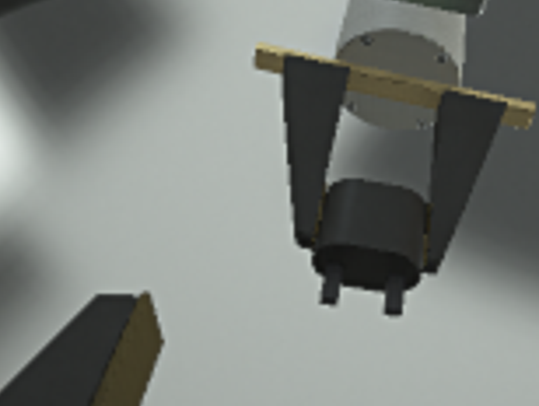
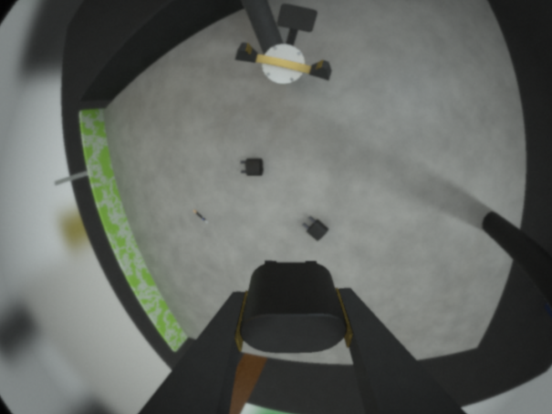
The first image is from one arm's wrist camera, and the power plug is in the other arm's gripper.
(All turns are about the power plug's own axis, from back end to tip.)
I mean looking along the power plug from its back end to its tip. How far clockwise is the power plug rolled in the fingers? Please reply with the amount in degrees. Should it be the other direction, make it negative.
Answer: +3
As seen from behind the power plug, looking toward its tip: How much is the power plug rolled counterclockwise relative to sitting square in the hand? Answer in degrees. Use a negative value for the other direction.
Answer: -3
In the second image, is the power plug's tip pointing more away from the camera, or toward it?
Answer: Away
